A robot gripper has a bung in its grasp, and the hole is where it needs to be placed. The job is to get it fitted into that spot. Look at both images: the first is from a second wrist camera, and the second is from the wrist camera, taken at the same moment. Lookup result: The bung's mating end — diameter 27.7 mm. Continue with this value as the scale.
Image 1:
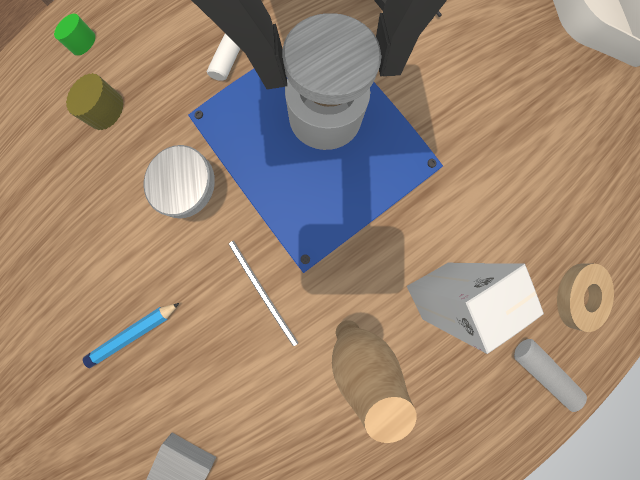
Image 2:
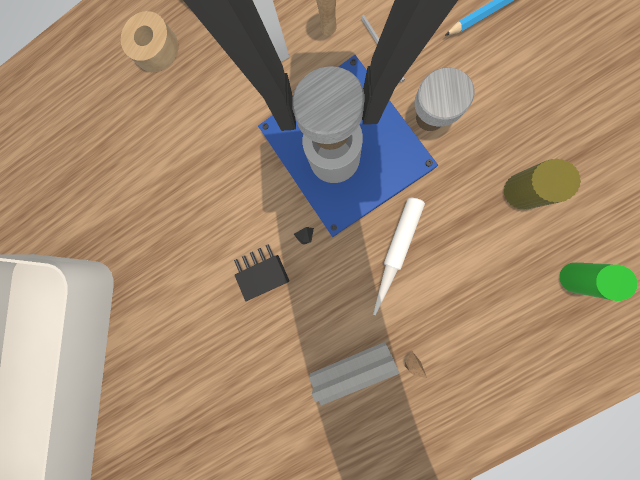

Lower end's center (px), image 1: [328, 83]
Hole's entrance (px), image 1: [327, 89]
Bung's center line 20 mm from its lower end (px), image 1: [330, 63]
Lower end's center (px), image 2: [331, 132]
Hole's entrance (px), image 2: [332, 139]
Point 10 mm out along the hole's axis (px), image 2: [331, 132]
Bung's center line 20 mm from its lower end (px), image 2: [329, 112]
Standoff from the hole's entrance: 8.0 mm
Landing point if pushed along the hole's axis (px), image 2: [331, 137]
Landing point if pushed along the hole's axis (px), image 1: [328, 90]

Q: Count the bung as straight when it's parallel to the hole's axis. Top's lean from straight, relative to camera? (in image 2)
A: 4° away from the camera.

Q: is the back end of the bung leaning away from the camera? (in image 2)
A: yes

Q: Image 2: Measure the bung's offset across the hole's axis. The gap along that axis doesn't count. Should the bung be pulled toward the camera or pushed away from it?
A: pulled

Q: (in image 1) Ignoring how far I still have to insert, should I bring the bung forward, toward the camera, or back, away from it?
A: I should bring it back.

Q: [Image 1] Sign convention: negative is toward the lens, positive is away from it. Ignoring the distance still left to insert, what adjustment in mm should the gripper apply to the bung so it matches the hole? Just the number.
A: 0.9
